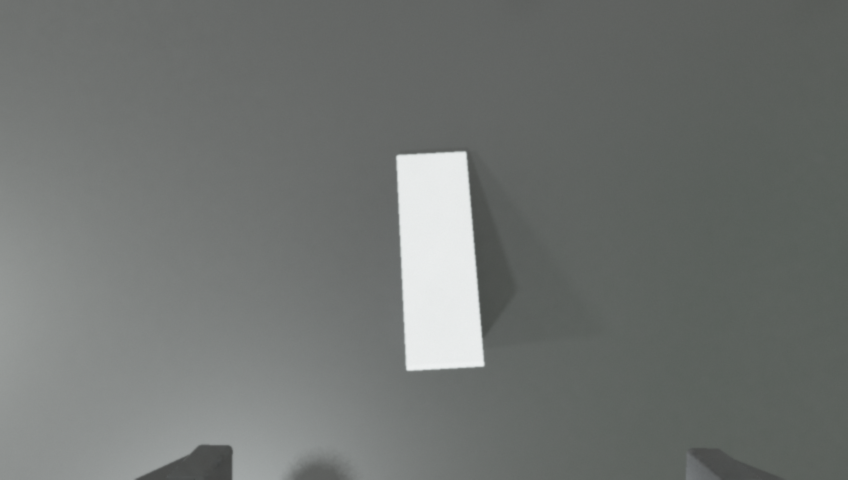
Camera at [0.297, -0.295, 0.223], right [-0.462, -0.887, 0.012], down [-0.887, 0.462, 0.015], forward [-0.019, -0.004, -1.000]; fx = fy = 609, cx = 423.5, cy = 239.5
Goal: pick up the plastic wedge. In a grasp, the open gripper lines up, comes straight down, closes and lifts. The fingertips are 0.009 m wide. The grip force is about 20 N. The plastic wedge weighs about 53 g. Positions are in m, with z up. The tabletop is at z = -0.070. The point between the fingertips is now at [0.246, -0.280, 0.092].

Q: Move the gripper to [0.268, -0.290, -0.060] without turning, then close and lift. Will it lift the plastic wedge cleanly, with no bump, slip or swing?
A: Yes.

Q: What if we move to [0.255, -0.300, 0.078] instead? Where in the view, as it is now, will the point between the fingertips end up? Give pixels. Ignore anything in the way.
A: [512, 374]

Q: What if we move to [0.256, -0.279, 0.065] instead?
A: [430, 398]

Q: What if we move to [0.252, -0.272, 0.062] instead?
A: [414, 423]

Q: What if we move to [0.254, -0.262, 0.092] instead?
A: [370, 477]

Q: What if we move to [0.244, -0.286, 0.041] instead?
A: [468, 400]

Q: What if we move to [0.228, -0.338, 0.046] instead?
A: [651, 370]
